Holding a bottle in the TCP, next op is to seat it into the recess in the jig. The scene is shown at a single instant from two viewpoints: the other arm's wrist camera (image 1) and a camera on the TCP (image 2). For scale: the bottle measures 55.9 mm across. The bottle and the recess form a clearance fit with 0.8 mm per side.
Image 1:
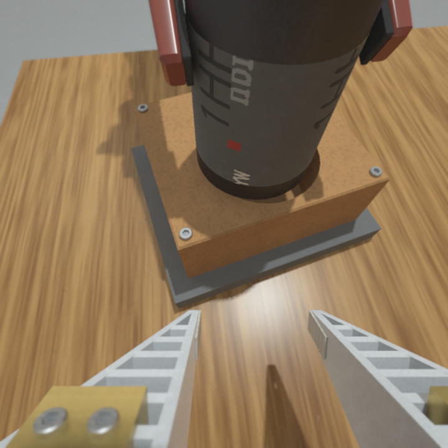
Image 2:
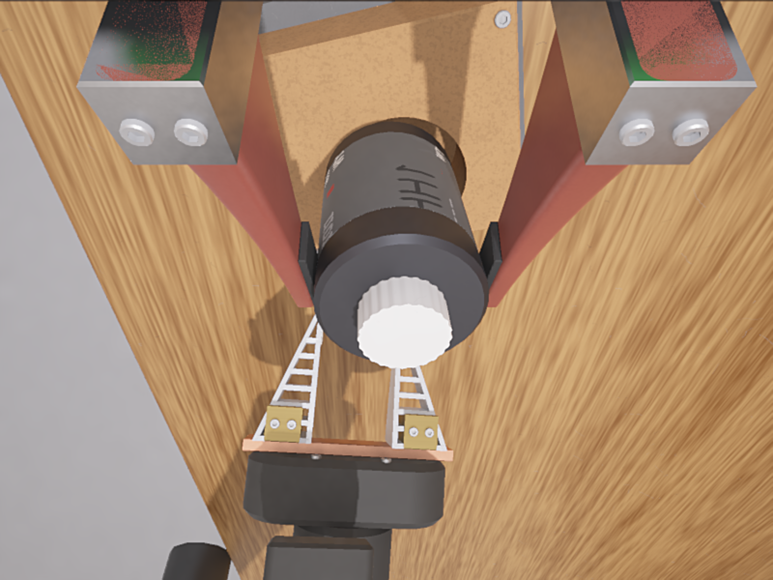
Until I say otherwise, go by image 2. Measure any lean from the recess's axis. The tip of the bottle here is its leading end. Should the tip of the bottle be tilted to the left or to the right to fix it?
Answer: The tip should be tilted to the right.
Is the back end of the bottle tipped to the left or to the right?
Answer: right
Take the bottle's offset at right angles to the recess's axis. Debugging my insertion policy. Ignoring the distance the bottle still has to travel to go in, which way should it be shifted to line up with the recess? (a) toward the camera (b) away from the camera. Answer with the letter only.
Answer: b
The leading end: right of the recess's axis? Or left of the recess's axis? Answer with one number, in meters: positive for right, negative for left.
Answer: -0.006
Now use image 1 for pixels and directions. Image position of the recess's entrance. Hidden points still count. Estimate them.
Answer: x=263, y=156
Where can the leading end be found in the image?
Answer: x=251, y=155
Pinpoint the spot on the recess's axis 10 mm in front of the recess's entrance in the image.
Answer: x=265, y=141
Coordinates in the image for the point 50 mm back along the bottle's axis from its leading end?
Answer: x=268, y=58
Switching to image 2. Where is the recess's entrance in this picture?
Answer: x=402, y=180
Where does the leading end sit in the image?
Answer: x=388, y=181
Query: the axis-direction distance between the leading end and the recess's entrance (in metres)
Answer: 0.001 m
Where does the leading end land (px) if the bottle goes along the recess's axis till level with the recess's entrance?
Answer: x=388, y=180
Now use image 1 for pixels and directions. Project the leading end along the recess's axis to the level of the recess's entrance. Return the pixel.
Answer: x=251, y=156
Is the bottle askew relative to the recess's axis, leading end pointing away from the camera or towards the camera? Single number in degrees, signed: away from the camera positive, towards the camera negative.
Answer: 0
